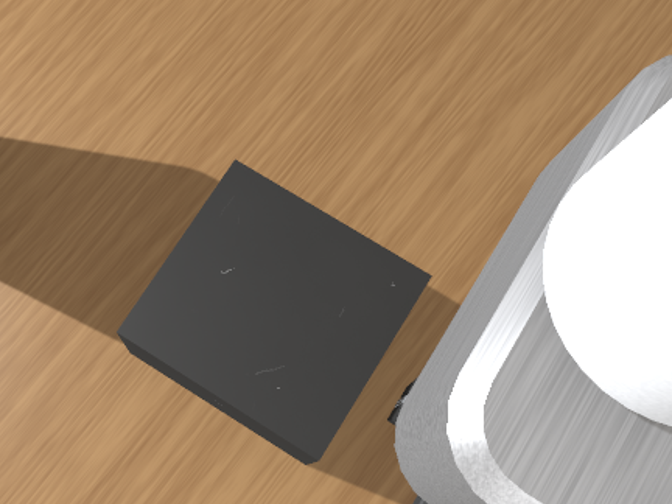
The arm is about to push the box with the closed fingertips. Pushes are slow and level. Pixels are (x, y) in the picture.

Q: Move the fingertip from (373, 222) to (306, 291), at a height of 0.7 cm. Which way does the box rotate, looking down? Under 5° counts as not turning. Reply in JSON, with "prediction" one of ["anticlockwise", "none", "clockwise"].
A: {"prediction": "none"}
